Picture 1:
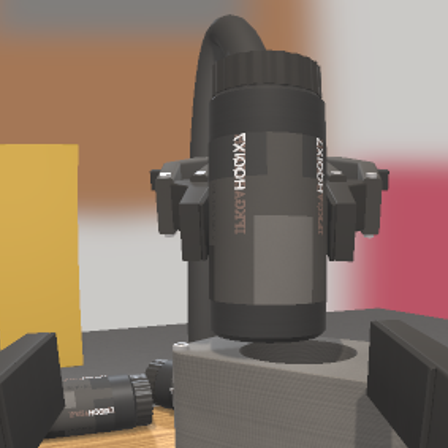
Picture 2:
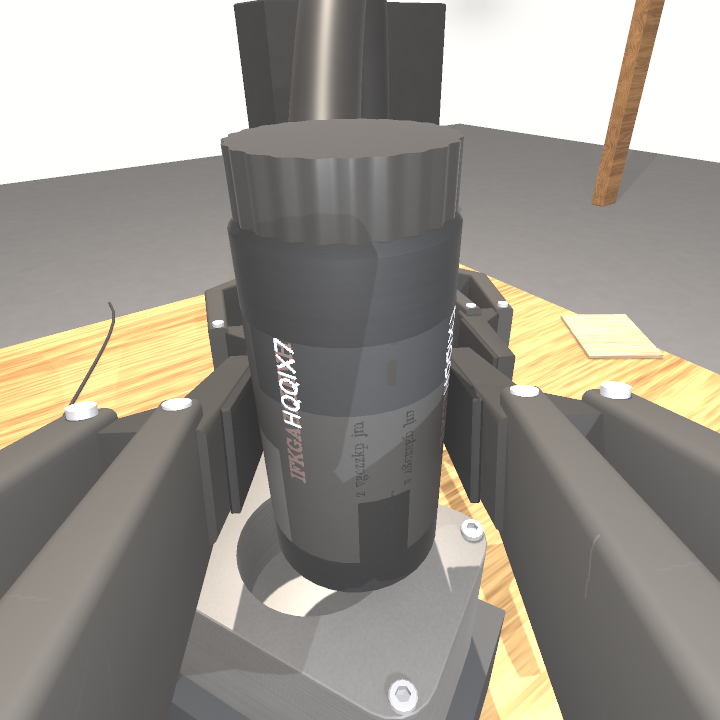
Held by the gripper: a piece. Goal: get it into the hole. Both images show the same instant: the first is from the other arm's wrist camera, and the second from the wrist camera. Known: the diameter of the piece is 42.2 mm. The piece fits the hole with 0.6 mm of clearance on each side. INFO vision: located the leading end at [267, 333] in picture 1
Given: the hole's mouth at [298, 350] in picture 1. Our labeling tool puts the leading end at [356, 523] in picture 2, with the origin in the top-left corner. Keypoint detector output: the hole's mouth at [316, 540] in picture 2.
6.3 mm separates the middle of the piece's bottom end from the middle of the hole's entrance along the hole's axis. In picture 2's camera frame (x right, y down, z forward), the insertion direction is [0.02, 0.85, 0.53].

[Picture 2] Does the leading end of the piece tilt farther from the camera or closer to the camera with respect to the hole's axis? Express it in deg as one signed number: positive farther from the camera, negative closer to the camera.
0
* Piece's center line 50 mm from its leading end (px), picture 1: [267, 194]
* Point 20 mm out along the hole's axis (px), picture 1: [299, 295]
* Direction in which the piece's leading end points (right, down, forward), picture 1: [0.01, 0.99, 0.16]
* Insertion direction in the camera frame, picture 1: [0.01, 0.99, 0.16]
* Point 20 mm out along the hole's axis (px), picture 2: [311, 488]
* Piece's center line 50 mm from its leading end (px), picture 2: [351, 369]
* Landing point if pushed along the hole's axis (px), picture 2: [357, 539]
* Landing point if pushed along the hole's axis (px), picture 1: [267, 350]
